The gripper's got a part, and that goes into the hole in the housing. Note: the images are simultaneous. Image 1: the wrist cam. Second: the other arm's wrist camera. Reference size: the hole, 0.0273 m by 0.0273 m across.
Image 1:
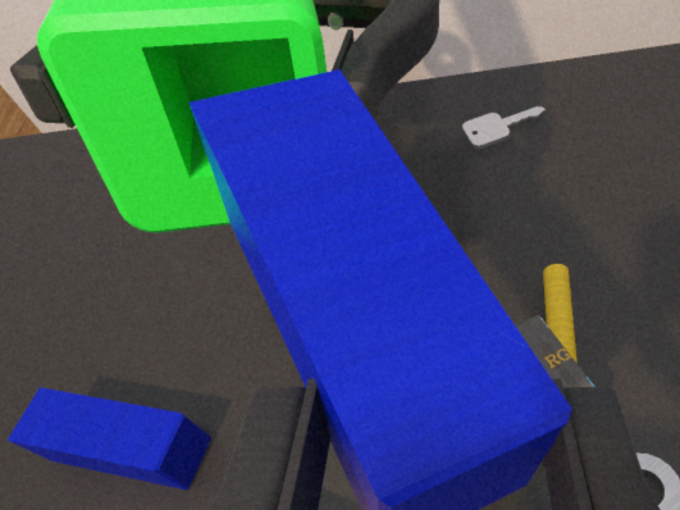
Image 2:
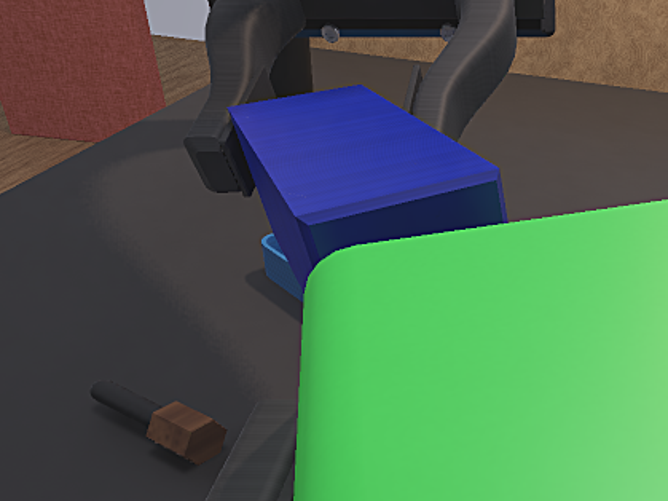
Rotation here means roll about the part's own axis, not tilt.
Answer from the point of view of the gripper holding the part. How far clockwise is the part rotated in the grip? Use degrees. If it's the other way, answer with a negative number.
5
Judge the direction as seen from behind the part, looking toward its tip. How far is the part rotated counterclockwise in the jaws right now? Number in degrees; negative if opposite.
-5
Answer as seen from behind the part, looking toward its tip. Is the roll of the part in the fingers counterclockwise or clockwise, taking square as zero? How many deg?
clockwise, 5 deg
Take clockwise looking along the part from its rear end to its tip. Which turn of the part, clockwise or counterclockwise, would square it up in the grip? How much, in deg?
counterclockwise, 5 deg
